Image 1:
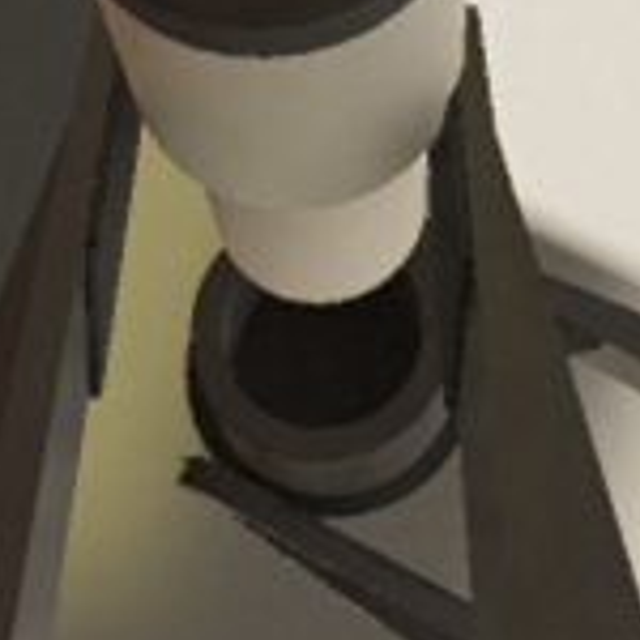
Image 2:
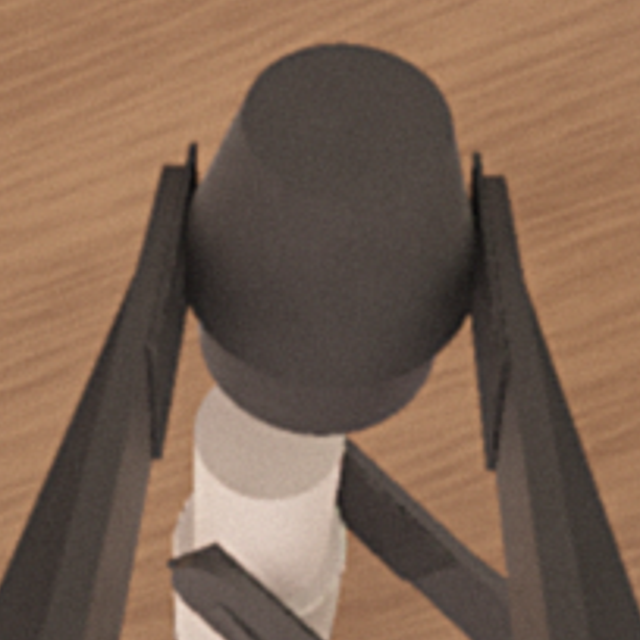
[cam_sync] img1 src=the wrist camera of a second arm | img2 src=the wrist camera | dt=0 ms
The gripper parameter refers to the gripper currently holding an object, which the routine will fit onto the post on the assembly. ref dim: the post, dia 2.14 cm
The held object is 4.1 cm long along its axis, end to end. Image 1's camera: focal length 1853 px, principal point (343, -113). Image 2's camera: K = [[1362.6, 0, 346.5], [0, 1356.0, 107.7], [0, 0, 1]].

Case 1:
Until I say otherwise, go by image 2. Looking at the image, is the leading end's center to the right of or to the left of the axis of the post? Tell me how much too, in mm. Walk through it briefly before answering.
Leading end at (318, 328), post at (269, 430)
Gap along the axis ≈ 28.8 mm
Pushed straight on, it lands at (304, 440)
Its miss has a component of 35.5 px right
Scale that way ≈ 7.03 px/mm
Offset = 35.5 / 7.03 = 5.0 mm
Answer: right, 5.0 mm
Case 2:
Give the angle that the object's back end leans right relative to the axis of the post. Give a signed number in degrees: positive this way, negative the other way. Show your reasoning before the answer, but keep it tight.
Leading end at (318, 328)
30 mm back along its center line: (339, 184)
If it were straight, that would be at (337, 179)
The difference has a component of 2.3 px right
At about 9.07 px/mm, that's 2.3 / 9.07 = 0.3 mm
Its back end leans asin(0.3 / 30) = 1° that way, so its leading end points left
Answer: +1
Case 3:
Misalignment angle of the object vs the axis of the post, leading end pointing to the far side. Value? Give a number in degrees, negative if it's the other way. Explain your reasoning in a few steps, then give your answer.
If it were straight, the object would be seen about 33° from end-on
It's seen about 32° from end-on
Its back end leans 33 - 32 = 1° to the near side, so its leading end points to the far side
Answer: +1
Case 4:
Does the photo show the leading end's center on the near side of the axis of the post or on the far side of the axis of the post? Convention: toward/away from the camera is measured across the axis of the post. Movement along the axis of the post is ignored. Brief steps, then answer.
Image 2: leading end at (318, 328), post at (269, 430)
Image 1: leading end at (322, 326), post at (319, 198)
Let g be the gap along the axis, d the offset away from image 2's camera, and s the offset to the right in image 2
s ≈ 5.1 mm
In image 2 it looks 13.0 mm out along the axis: 0.48 g + 0.87 d - 0.02 s = 13.0
In image 1 it looks 14.2 mm out along the axis: 0.34 g - 0.51 d + 0.79 s = 14.2
Solving: g = 28.7 mm, d = -0.8 mm
Answer: near side
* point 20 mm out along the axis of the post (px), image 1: (329, 258)
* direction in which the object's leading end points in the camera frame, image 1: [-0.06, -0.50, -0.87]
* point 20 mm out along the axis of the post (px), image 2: (276, 355)
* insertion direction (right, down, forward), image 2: [-0.08, 0.67, 0.74]
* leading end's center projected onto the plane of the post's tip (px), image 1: (307, 246)
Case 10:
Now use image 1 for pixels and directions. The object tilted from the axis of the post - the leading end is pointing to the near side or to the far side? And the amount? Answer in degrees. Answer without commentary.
far side, 1 degree
